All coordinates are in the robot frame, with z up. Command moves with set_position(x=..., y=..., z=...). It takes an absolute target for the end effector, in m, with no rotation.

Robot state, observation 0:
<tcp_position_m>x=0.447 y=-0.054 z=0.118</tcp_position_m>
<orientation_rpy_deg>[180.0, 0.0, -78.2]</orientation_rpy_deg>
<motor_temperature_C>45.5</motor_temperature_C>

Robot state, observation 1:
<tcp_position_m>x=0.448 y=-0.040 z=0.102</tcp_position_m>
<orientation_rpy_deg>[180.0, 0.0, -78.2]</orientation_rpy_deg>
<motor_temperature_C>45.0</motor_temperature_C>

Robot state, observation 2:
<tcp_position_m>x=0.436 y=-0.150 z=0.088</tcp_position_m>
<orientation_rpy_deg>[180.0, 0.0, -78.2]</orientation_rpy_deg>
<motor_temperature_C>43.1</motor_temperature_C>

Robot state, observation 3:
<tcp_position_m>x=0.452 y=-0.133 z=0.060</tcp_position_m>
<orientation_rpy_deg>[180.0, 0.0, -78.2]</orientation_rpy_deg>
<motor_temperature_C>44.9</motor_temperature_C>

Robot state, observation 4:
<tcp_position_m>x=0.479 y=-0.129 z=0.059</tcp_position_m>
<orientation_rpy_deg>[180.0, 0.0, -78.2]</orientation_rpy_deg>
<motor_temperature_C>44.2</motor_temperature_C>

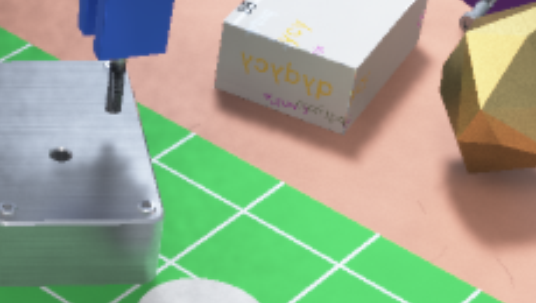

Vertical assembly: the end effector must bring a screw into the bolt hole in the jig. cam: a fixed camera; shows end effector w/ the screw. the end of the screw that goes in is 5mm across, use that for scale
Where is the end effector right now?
x=0.479 y=-0.129 z=0.059
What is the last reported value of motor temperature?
44.2 C
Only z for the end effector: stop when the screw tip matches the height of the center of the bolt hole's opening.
set_position(x=0.479, y=-0.129, z=0.049)
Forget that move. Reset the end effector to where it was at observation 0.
set_position(x=0.447, y=-0.054, z=0.118)
